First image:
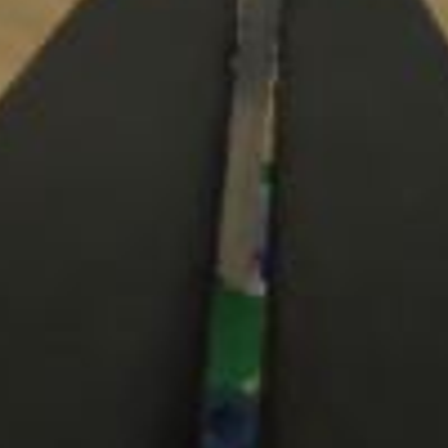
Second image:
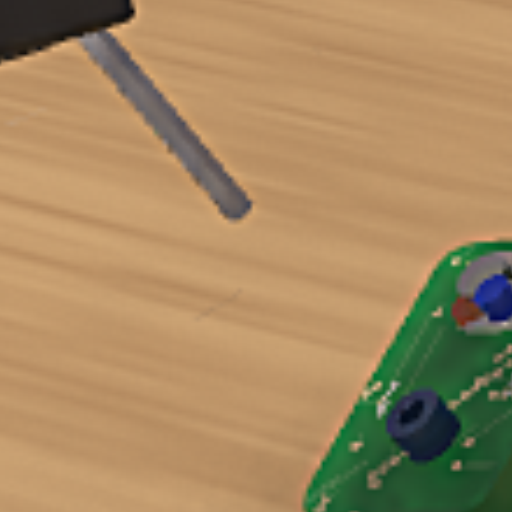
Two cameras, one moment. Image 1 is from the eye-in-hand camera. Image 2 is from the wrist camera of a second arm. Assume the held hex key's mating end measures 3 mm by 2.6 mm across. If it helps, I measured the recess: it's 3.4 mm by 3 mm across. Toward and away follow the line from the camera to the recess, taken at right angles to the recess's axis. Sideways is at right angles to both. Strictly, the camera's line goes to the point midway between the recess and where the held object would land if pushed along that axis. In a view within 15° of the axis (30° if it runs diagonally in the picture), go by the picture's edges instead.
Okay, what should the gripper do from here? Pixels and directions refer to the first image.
Roll the held hex key 11 degrees clockwise, as seen from its back end. Then guide it straight in.
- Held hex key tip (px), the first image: (232, 265)
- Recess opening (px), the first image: (224, 420)
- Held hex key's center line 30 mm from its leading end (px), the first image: (253, 79)
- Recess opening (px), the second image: (411, 412)
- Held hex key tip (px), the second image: (241, 212)
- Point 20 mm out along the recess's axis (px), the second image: (306, 291)
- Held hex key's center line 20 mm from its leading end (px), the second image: (123, 71)
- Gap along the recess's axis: 32 mm
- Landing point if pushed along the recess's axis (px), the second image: (411, 409)
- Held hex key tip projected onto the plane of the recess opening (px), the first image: (223, 416)
